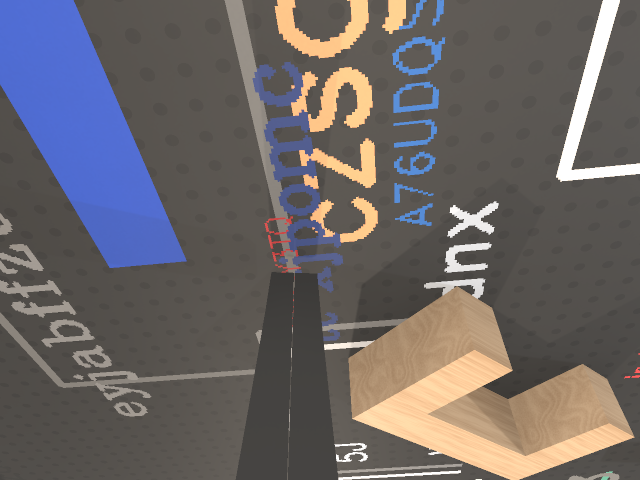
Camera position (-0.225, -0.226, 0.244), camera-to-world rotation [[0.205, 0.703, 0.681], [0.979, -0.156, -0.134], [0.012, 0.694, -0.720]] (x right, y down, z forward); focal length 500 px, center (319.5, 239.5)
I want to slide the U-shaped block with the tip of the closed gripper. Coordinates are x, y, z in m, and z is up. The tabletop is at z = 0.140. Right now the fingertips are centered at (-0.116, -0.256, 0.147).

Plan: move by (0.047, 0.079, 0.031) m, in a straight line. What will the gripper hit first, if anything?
The U-shaped block

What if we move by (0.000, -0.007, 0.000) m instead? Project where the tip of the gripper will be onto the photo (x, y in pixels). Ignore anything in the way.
(272, 291)
